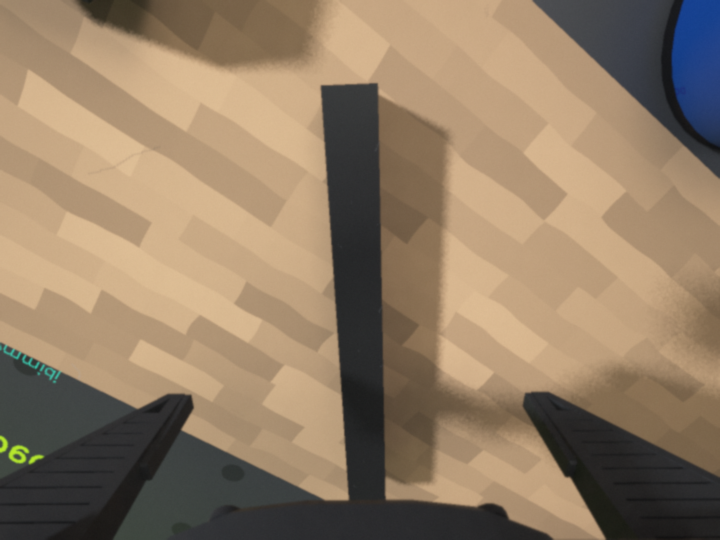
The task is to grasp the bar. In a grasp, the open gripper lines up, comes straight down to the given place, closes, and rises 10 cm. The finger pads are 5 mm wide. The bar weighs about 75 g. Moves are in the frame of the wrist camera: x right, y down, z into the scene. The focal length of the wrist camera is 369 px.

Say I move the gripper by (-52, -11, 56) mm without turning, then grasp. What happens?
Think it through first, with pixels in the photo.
Open fingertips: (131, 328) and (343, 327)
Their height above the table: 11 mm
Way in: a finger hits the bar at (345, 344).
Answer: A finger hits the bar on the way in.

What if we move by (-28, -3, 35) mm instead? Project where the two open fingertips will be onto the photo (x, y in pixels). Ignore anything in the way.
(160, 359) and (405, 358)

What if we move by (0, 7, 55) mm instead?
(252, 371) and (465, 369)

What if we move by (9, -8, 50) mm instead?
(272, 338) and (491, 337)
